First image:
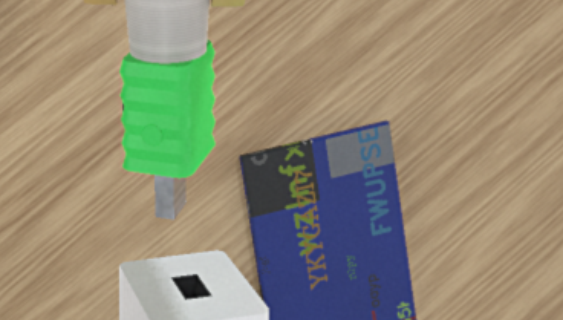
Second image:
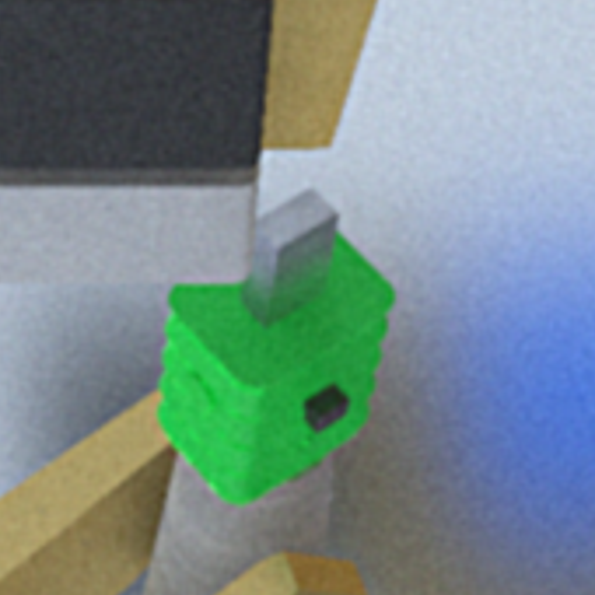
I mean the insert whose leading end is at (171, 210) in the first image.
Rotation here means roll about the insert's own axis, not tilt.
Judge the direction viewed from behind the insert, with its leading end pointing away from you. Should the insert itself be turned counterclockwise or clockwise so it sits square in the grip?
Counterclockwise
